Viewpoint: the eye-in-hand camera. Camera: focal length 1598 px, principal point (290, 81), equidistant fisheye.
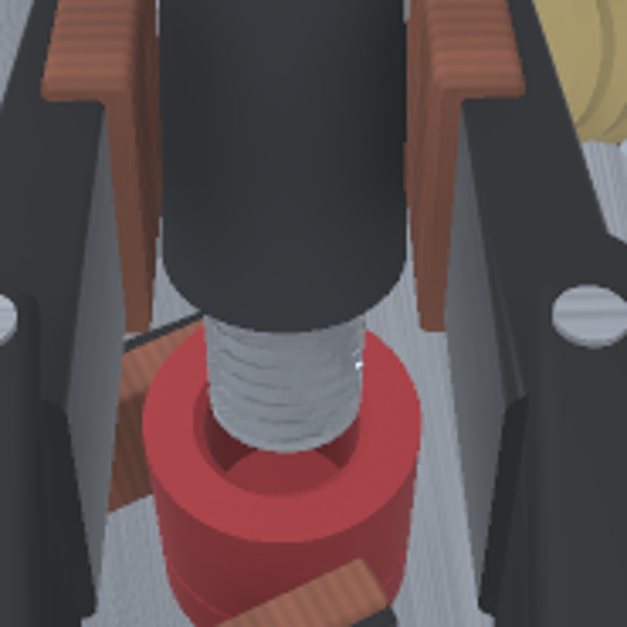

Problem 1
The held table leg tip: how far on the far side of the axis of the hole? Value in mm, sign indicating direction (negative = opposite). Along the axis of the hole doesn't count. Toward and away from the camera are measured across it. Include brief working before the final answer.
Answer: Leading end at (285, 398), hole at (282, 418)
Gap along the axis ≈ 12.4 mm
Pushed straight in, it lands at (287, 457)
Its miss has a component of 39.2 px closer to the camera
Scale that way ≈ 7.82 px/mm
Offset = 39.2 / 7.82 = 5.0 mm
Answer: -5.0
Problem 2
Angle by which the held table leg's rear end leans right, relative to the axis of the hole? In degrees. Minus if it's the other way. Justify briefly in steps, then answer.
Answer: Leading end at (285, 398)
30 mm back along its center line: (283, 171)
If it were straight, that would be at (281, 216)
The difference has a component of 3.2 px right
At about 11.29 px/mm, that's 3.2 / 11.29 = 0.3 mm
Its rear end leans asin(0.3 / 30) = 1° that way, so its leading end points left
Answer: 1
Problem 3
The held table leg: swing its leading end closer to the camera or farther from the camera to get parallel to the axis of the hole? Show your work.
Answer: If it were straight, the held table leg would be seen about 32° from end-on
It's seen about 43° from end-on
Its rear end leans 43 - 32 = 11° farther from the camera, so its leading end points closer to the camera
Answer: farther
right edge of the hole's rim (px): (360, 416)
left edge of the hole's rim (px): (203, 420)
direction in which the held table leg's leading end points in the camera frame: [0.00, 0.81, 0.59]
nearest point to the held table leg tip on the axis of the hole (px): (280, 357)
